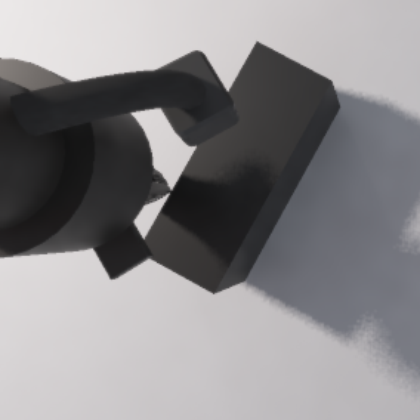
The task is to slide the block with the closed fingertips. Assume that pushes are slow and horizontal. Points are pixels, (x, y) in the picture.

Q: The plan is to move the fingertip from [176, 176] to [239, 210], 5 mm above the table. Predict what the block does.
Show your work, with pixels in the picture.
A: In the picture, it goes mostly right.
The center of mass is at [250, 171]. Projected to the push's height, it's at [260, 175].
The push's line passes below the center of mass.
Pushing right, below the center of mass, turns it counterclockwise.
Answer: It slides, and turns counterclockwise by about 35° (seen from above).
